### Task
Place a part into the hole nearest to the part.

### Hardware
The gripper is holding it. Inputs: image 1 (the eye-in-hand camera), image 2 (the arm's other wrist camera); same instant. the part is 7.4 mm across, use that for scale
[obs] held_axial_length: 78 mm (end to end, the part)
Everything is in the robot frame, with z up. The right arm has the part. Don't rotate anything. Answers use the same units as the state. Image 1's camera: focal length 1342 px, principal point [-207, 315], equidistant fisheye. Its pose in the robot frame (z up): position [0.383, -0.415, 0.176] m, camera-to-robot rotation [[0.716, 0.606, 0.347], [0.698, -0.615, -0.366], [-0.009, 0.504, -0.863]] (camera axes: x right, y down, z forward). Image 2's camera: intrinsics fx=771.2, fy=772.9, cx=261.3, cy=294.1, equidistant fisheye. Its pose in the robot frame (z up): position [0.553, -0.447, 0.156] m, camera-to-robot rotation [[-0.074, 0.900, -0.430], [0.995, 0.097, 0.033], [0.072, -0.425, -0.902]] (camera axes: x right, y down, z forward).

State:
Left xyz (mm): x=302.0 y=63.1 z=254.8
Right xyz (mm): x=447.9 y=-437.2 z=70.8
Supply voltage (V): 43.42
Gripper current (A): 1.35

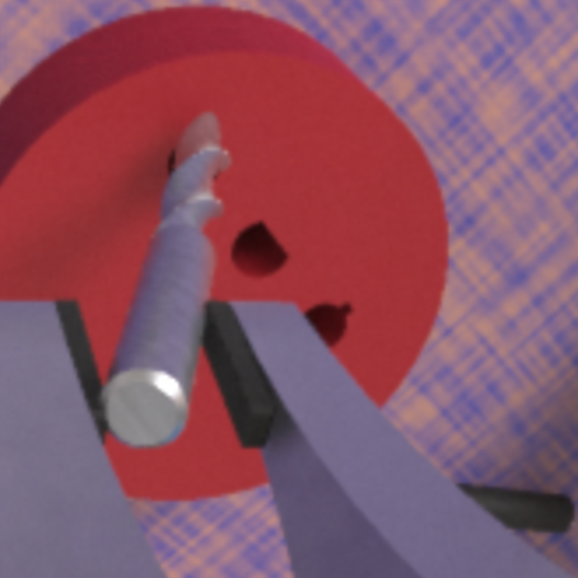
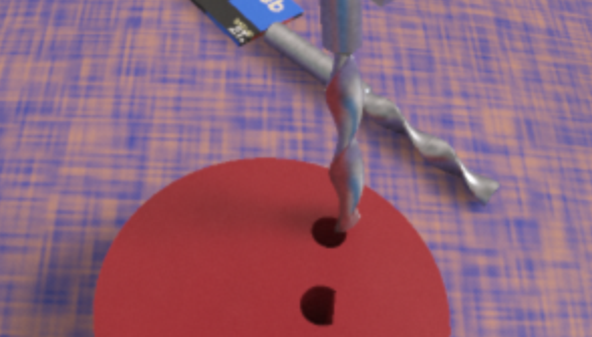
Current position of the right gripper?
x=447.9 y=-437.2 z=70.8
